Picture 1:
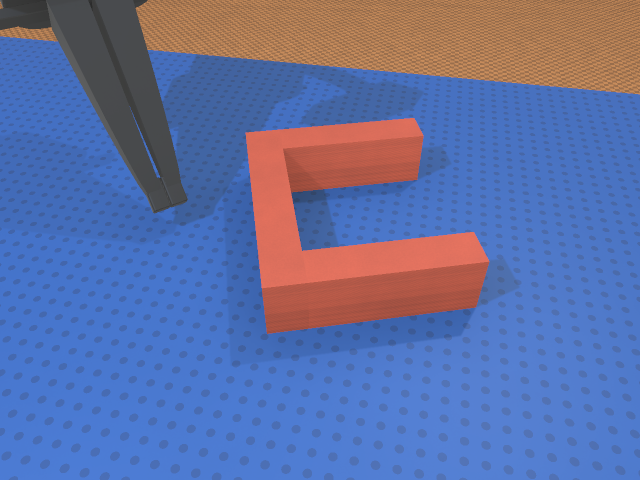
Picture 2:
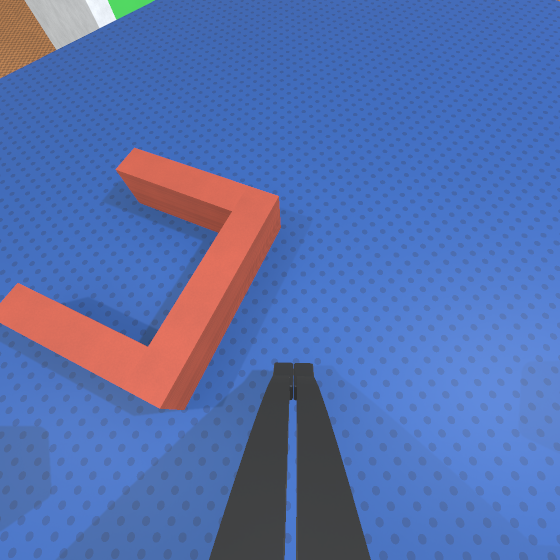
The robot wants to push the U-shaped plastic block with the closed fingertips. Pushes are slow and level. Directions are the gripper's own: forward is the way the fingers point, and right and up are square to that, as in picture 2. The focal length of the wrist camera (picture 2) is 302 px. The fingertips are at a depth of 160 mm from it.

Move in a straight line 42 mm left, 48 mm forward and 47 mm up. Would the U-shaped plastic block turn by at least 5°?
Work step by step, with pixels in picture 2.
The push goes from [293, 369] to [227, 256].
In picture 2, it goes mostly up.
The center of mass is at [173, 272].
The push's line passes right of the center of mass.
Pushing up, right of the center of mass, turns it counterclockwise.
Answer: Yes

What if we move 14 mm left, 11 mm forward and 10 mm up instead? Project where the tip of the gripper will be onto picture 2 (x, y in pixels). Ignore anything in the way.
[269, 341]
